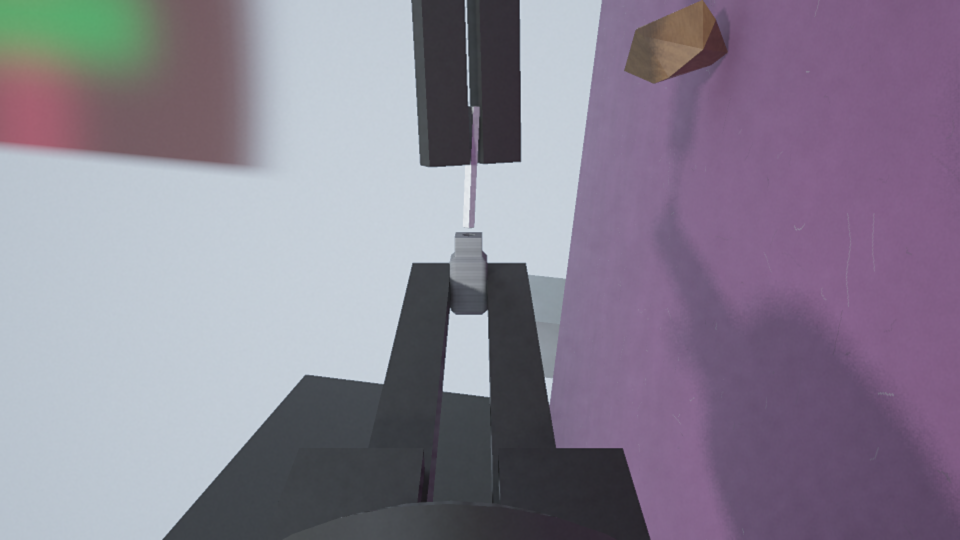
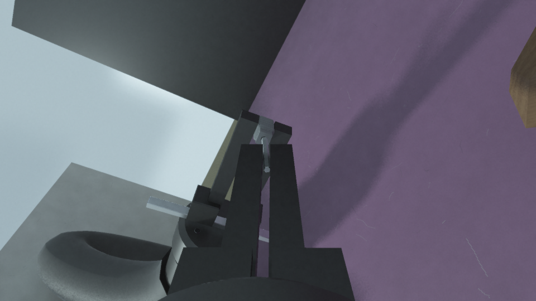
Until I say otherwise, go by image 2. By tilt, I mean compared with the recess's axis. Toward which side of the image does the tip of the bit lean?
Left
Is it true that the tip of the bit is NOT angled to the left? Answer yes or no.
no
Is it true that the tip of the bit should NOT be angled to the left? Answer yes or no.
yes
